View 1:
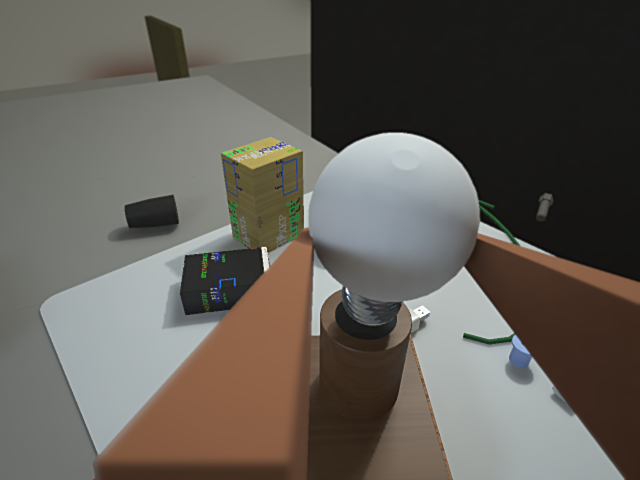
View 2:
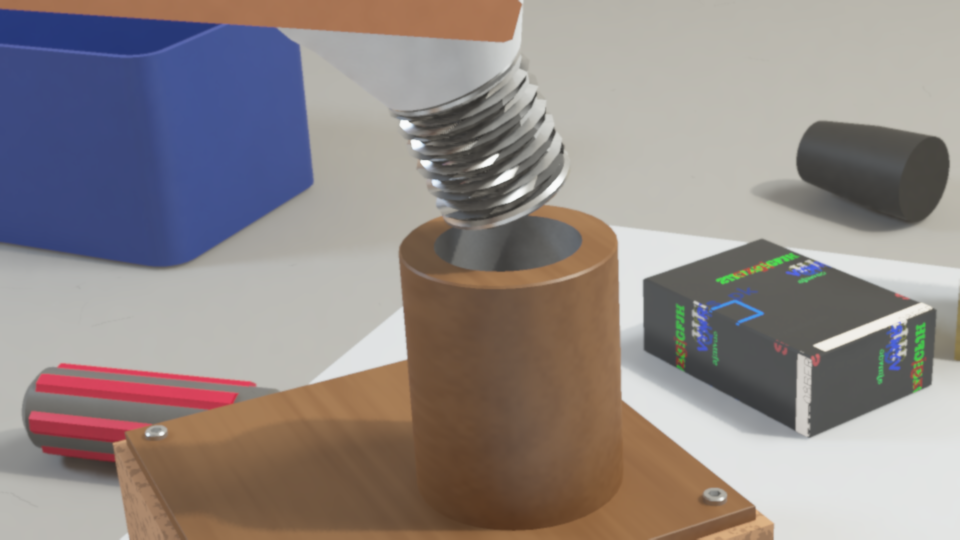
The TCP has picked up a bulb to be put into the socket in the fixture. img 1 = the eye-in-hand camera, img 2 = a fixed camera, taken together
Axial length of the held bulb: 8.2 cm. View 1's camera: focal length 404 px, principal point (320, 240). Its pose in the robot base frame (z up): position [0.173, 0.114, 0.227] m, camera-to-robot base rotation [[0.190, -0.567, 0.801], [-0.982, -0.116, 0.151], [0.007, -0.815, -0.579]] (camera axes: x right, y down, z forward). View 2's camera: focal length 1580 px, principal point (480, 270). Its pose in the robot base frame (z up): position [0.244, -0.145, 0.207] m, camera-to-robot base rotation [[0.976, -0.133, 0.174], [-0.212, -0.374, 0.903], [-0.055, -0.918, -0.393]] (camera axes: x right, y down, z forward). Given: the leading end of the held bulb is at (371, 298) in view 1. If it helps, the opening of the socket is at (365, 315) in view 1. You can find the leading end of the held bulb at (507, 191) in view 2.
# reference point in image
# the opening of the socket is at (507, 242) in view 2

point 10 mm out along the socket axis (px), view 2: (505, 190)
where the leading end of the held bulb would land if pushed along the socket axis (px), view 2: (510, 245)
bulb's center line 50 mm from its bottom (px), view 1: (387, 230)
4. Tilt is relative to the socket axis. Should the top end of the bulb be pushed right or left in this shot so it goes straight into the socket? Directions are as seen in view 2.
Right.
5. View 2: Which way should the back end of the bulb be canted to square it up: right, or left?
It should be canted right.
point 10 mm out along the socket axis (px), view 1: (367, 298)
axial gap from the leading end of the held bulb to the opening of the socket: 10.5 mm
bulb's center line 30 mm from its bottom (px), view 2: (441, 48)
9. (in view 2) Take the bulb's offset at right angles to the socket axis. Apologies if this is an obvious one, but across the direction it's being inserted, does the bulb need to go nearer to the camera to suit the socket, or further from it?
further
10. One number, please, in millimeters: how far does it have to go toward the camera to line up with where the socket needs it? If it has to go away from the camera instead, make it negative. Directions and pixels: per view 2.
-1.5 mm
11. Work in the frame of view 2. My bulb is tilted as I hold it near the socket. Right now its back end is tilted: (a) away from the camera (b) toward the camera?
b
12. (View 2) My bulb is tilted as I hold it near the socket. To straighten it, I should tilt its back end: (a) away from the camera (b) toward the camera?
a
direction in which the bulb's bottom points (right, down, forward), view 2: [0.39, 0.79, 0.48]
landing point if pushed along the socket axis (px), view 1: (369, 316)
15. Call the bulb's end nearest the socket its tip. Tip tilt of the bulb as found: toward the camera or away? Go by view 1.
As found, the tip is tilted 21° away from the camera.
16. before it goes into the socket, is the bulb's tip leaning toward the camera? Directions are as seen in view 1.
no
